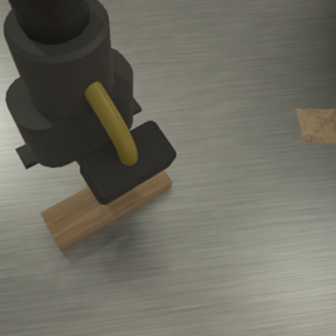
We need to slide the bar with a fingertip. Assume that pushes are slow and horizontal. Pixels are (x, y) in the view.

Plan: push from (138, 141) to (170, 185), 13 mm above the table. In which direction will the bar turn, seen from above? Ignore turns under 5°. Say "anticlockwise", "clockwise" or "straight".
clockwise
